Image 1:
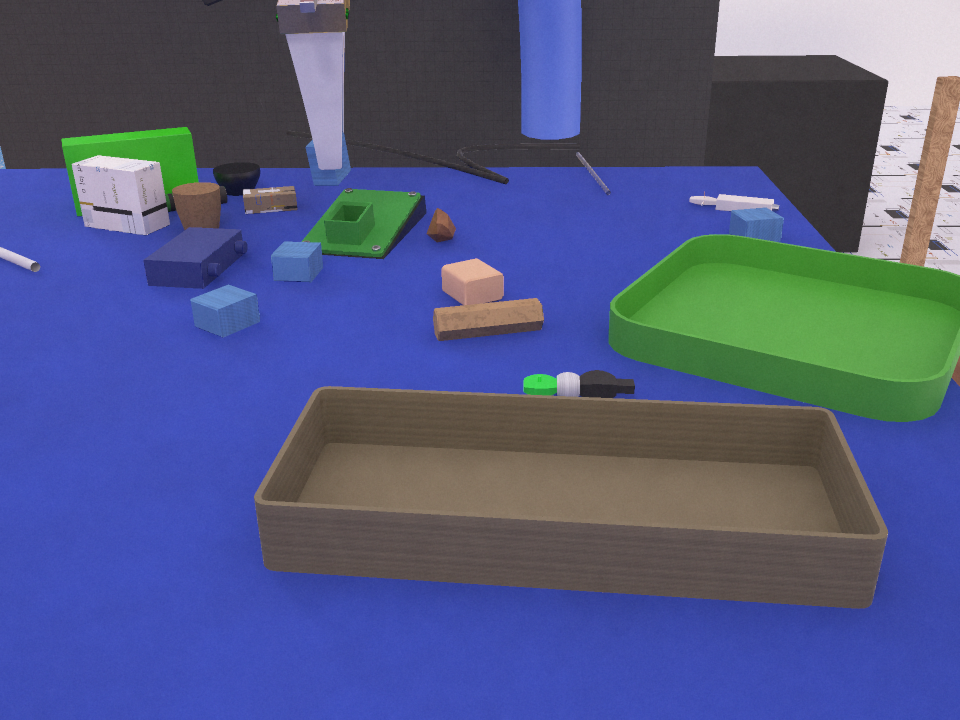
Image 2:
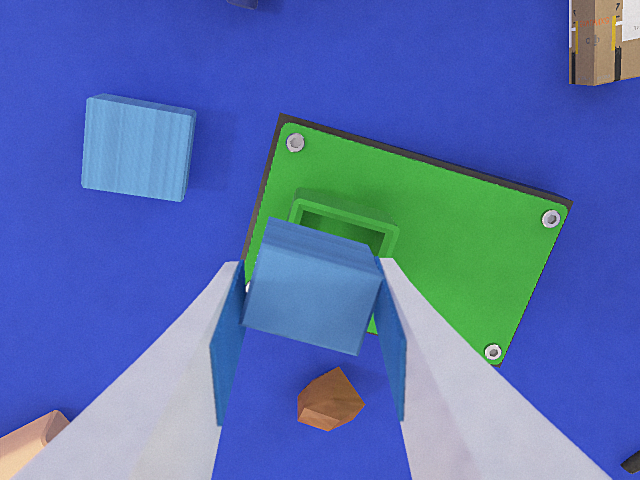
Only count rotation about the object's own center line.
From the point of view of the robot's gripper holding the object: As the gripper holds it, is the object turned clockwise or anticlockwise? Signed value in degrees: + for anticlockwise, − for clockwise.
-18

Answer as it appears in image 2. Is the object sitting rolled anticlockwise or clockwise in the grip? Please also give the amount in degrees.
Clockwise, 18°

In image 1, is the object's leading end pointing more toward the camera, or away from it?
Away
